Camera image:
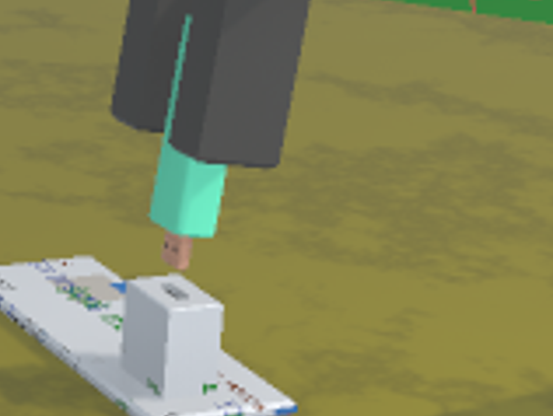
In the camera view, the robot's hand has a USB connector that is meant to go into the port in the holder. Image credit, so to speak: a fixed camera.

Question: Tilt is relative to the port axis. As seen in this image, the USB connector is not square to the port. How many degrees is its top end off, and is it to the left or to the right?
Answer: 6.0 degrees, to the right

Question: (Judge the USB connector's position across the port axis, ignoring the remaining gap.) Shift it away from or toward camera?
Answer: Away

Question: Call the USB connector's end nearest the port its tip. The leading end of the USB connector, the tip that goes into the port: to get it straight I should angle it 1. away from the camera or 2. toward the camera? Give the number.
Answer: 1
